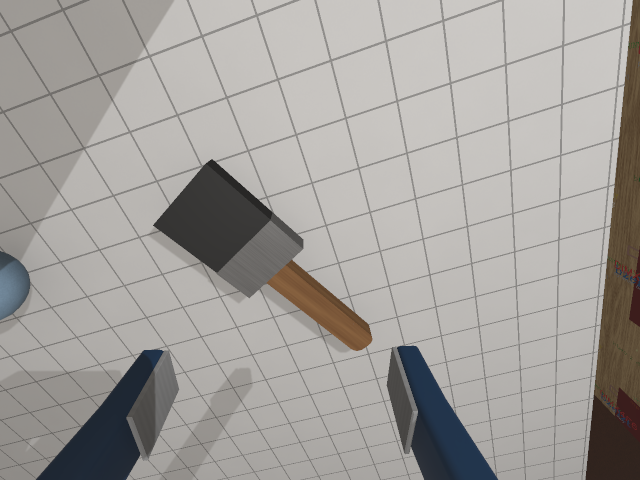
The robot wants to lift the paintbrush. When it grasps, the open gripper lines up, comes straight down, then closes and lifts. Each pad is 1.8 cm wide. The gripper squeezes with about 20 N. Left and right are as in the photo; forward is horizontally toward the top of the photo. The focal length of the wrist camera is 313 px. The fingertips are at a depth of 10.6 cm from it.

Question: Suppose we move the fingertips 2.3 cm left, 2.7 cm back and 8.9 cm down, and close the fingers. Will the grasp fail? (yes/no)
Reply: yes
